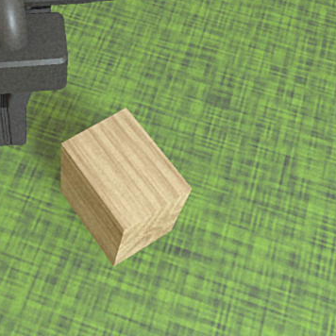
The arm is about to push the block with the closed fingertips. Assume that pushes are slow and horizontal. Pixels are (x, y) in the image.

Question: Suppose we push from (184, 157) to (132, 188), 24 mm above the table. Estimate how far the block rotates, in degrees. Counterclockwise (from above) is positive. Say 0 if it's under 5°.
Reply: 0
